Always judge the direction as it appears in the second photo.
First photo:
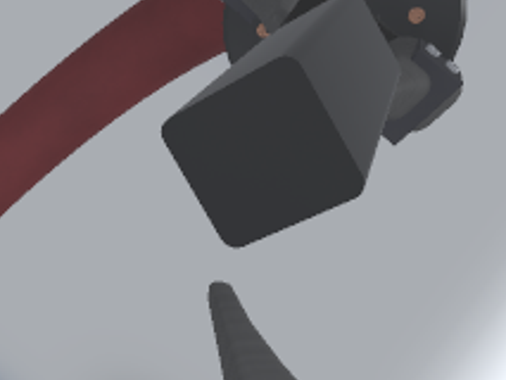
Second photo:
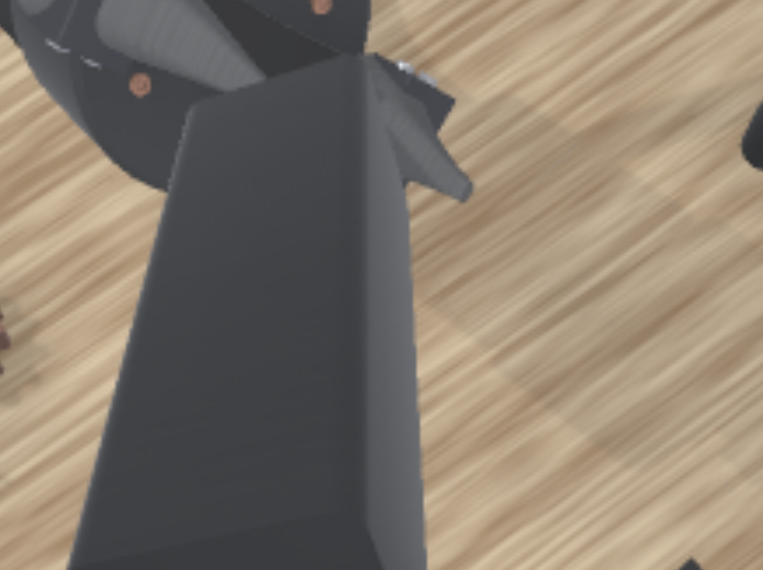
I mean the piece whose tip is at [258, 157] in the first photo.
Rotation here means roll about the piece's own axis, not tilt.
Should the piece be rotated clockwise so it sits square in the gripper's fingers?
Yes

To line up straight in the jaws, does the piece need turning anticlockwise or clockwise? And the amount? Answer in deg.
Clockwise, 19°
